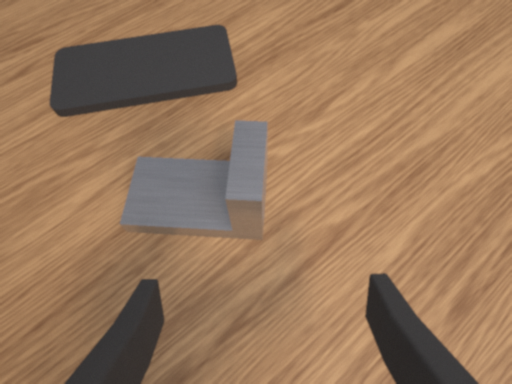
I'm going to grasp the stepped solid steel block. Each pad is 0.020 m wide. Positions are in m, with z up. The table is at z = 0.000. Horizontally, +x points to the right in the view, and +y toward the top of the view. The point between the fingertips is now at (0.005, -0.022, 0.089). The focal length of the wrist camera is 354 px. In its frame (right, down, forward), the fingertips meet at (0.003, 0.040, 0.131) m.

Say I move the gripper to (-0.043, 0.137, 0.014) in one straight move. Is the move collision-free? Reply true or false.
false

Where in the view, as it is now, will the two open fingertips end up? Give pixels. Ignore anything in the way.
(150, 107) and (249, 104)

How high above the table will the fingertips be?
0.014 m

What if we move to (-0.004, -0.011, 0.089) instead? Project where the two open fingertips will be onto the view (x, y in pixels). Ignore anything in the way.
(141, 271) and (338, 266)

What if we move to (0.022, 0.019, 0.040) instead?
(224, 240) and (364, 236)
